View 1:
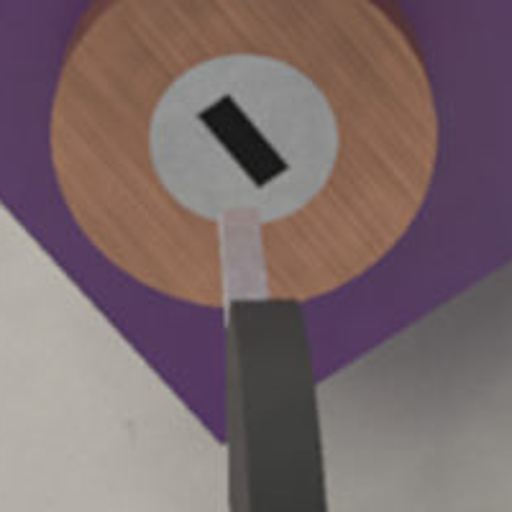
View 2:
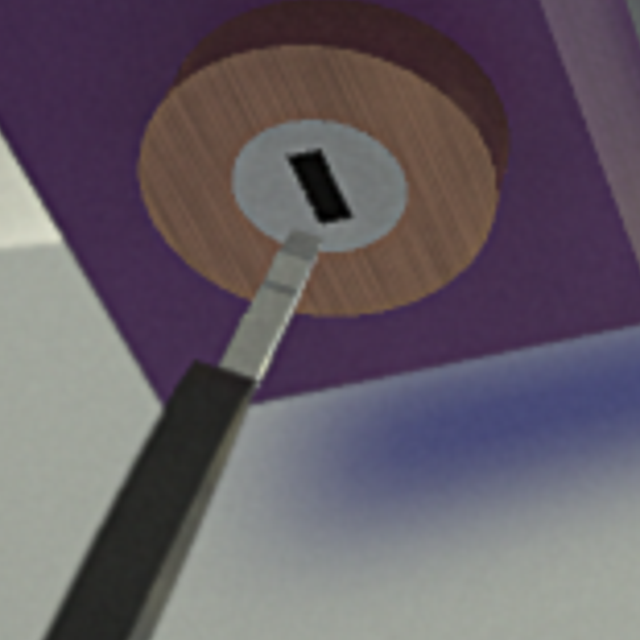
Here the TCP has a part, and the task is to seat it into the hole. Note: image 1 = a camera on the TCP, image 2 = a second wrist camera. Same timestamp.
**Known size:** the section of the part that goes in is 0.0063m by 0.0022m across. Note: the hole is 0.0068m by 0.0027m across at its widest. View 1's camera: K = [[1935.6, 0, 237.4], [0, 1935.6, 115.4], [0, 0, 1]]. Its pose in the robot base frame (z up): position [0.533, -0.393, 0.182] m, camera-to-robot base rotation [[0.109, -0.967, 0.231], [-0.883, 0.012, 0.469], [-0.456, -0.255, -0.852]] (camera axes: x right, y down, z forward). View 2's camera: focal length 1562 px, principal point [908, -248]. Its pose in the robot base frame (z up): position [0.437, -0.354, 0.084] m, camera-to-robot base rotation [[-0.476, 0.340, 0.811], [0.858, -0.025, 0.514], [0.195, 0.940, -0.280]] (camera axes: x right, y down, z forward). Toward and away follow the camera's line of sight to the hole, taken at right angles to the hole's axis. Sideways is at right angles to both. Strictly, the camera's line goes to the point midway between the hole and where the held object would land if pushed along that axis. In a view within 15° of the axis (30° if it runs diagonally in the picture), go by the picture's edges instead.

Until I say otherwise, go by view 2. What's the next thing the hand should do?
Tilt the part's back end 3.7° right and 5.2° to the far side, pivoting on its tip. Turn it 36.9° counterclockwise, as seen from its back end. Shift the part 2 mm to the far side. Then slide it straight in.
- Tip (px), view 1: [237, 224]
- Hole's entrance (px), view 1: [243, 141]
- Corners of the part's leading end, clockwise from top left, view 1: [219, 212], [254, 211], [254, 237], [219, 238]
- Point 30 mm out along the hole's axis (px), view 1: [239, 391]
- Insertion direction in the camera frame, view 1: [0.01, -0.42, 0.91]
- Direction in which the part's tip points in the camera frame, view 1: [-0.06, -0.50, 0.87]
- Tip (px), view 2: [304, 244]
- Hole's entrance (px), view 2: [320, 187]
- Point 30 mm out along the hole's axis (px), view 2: [176, 555]
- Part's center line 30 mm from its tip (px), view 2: [115, 621]
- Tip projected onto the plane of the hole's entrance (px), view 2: [333, 167]
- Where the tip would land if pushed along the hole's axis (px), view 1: [238, 170]
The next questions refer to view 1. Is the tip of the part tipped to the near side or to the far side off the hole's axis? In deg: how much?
Near side, 5.1°
